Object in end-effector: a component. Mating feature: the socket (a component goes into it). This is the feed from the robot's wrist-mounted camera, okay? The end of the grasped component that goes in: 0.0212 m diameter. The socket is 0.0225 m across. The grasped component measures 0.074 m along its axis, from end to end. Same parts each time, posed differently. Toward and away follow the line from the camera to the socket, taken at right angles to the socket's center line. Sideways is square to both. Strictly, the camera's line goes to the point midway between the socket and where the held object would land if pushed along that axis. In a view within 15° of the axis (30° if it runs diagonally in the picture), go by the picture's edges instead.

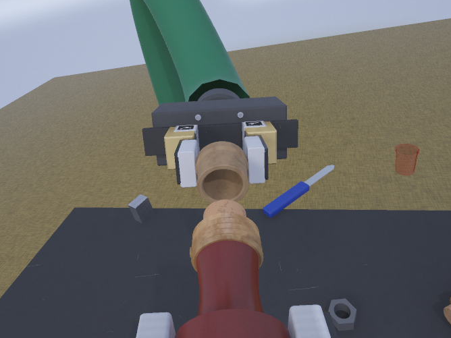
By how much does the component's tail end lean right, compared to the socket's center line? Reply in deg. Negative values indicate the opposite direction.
0
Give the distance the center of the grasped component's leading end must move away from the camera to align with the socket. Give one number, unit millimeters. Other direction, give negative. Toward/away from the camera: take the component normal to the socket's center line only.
0.0

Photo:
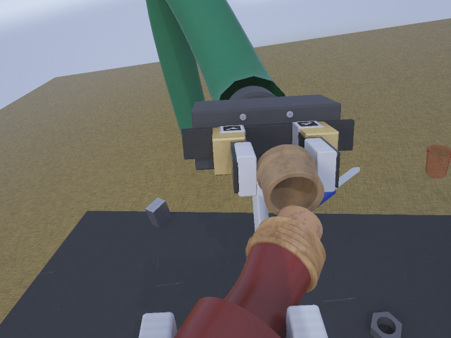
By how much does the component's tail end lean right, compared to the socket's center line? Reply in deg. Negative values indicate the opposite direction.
-31
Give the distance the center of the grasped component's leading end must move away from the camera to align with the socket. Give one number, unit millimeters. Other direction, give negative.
-7.9

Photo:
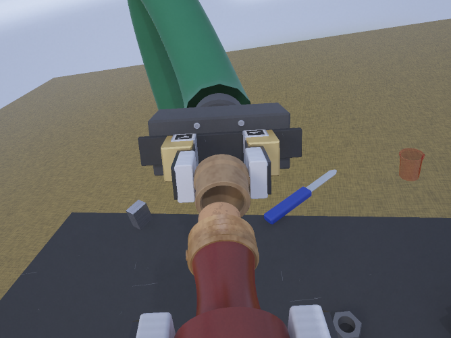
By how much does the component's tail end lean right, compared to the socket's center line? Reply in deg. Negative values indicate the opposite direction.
2
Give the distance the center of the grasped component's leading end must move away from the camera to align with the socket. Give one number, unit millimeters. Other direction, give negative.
-1.5

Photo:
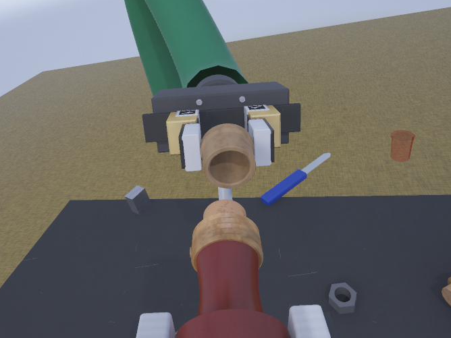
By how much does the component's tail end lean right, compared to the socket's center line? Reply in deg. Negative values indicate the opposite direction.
-2
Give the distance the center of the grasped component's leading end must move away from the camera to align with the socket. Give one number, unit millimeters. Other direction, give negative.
-9.4
